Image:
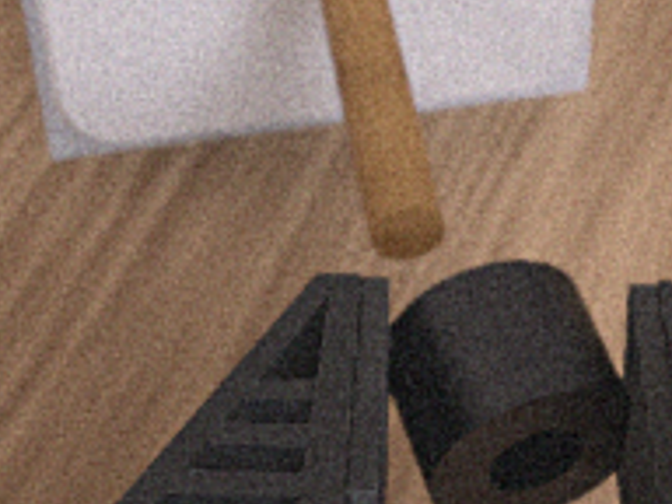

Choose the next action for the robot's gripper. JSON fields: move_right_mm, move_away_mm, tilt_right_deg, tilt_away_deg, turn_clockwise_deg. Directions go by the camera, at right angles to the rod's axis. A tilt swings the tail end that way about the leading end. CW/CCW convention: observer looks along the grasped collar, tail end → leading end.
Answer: {"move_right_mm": -3.6, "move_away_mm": 7.6, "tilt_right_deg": -7, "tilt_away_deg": -4, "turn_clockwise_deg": 0}
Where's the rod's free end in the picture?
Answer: (407, 235)
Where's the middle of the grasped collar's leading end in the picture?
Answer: (479, 326)
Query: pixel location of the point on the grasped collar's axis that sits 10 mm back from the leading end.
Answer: (528, 443)
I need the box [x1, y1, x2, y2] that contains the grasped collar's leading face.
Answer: [379, 256, 578, 393]
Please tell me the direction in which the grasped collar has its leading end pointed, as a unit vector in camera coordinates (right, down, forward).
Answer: [-0.30, -0.66, 0.69]
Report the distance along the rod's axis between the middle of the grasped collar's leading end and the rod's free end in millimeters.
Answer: 16 mm
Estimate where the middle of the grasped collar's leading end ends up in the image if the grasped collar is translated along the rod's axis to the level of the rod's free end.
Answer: (437, 161)
